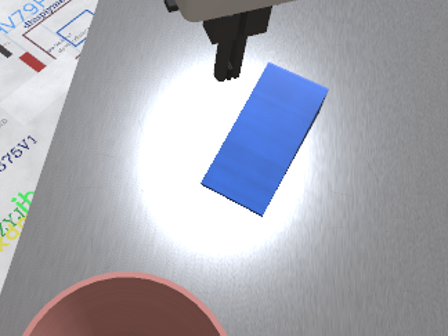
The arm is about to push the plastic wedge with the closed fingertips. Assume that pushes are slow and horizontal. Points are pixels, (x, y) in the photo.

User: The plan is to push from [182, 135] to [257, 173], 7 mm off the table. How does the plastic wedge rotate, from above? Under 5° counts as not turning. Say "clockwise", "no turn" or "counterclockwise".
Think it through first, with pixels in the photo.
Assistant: In the photo, it goes mostly right.
The center of mass is at [272, 125].
The push's line passes below the center of mass.
Pushing right, below the center of mass, turns it counterclockwise.
Answer: counterclockwise
